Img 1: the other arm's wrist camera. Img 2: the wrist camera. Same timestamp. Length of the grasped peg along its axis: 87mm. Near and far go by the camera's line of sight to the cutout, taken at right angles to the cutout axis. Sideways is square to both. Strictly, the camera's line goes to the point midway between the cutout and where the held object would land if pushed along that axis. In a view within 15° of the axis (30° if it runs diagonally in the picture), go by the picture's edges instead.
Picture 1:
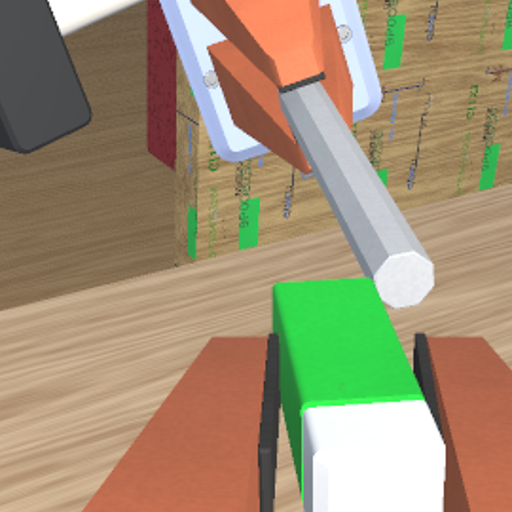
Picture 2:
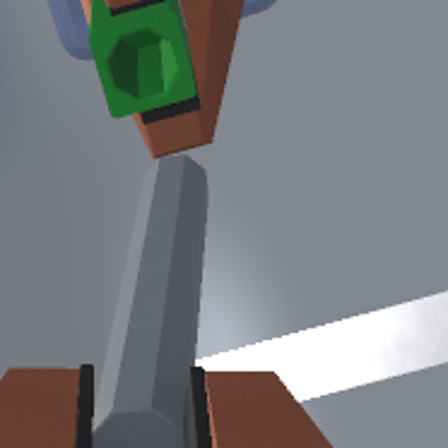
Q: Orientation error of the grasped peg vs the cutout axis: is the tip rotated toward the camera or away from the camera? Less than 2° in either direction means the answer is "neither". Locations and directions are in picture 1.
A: away

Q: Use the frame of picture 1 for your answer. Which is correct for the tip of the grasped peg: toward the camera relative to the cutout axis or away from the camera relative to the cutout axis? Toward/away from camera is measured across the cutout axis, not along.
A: away

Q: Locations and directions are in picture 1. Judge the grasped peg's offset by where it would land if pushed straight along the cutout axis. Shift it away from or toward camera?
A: Toward
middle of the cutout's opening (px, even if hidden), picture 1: (323, 327)
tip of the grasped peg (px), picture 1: (404, 281)
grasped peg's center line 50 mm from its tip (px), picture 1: (336, 158)
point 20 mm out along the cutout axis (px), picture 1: (304, 269)
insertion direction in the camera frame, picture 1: [0.14, 0.48, -0.86]
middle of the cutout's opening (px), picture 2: (142, 65)
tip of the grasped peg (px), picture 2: (176, 185)
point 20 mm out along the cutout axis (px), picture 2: (144, 103)
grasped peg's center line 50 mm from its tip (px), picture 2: (158, 309)
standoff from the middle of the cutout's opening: 16 mm
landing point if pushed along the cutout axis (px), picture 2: (173, 151)
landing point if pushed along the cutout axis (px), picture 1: (427, 327)
